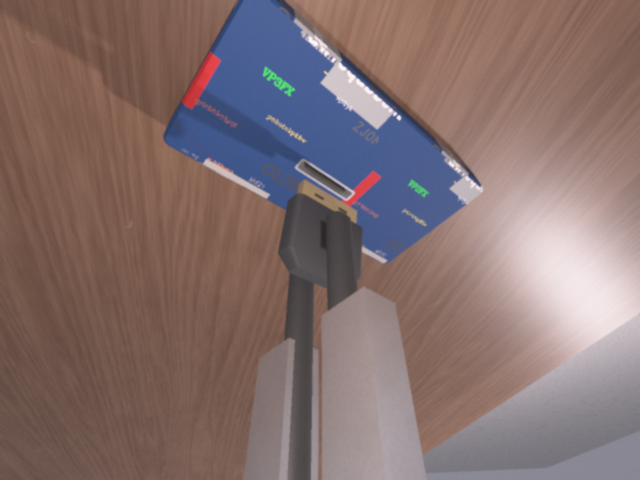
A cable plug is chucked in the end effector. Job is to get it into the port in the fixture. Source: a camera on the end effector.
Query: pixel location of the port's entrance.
(326, 180)
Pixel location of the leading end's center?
(329, 197)
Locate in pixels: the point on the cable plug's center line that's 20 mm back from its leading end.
(324, 236)
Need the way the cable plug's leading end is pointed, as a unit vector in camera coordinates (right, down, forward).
[0.11, -0.85, 0.51]
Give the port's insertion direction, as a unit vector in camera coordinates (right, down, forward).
[-0.09, -0.70, 0.71]
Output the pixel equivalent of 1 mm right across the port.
2.2
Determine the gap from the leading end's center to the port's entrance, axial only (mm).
12.7
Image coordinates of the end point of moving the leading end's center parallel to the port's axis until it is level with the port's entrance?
(326, 180)
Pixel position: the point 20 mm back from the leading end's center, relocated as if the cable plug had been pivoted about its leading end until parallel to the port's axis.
(334, 228)
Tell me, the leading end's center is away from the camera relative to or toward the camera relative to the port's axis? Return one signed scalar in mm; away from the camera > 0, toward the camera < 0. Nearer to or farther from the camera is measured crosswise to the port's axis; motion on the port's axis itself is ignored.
-0.1
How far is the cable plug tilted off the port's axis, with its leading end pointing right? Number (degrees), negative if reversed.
13
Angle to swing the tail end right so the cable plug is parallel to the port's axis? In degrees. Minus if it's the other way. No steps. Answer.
13
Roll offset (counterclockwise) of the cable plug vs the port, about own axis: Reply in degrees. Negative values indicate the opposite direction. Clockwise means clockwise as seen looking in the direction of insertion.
1
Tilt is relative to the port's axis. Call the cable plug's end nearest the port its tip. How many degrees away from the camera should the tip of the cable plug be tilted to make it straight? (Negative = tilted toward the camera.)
13°
